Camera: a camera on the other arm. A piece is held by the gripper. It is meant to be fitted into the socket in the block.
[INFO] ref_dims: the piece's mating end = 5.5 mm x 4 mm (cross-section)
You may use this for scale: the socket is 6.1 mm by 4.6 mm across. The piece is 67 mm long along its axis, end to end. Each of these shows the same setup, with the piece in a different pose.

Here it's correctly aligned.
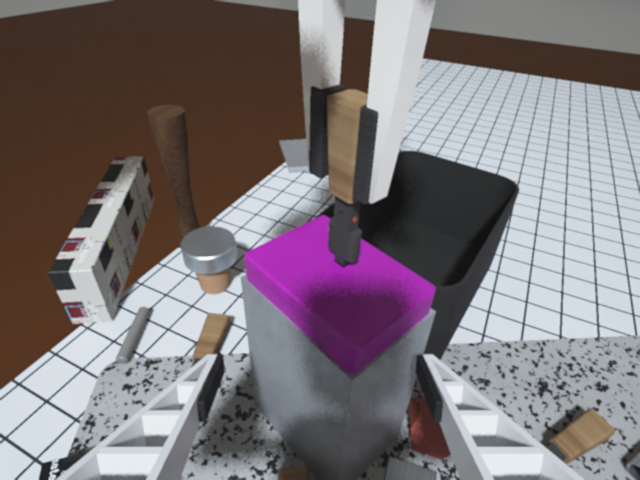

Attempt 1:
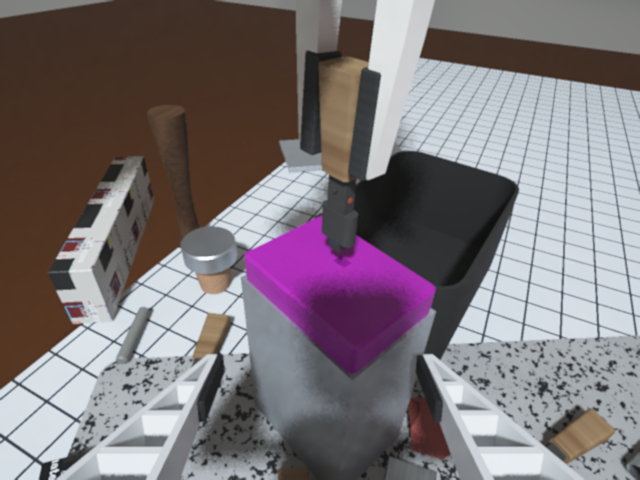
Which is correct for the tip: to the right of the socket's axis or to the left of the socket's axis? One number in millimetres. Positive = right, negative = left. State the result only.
-2.5

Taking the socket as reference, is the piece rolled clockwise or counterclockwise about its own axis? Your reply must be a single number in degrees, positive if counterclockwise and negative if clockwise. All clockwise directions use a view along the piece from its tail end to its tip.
2
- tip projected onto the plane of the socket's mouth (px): (335, 270)
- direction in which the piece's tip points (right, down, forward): [-0.03, 0.79, 0.61]
